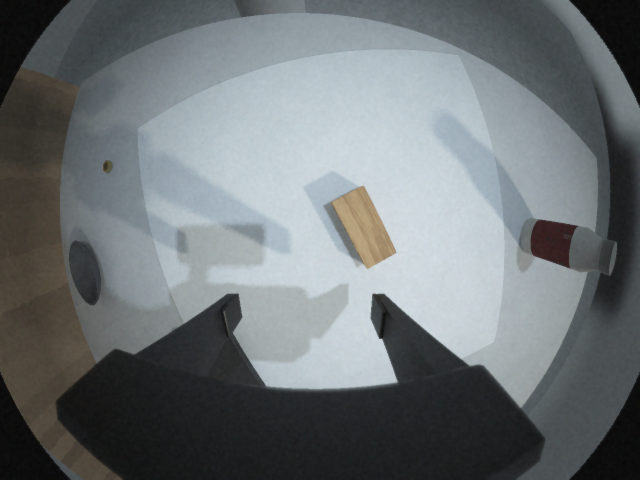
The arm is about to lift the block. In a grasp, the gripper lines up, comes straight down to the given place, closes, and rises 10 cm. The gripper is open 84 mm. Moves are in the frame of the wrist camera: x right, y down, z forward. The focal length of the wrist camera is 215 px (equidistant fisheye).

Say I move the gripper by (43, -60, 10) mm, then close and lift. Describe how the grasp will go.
The fingers miss it, and close on air.

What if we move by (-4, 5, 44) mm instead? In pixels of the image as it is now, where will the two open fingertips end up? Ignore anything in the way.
(254, 296) and (354, 296)

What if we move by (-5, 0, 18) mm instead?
(242, 298) and (357, 298)
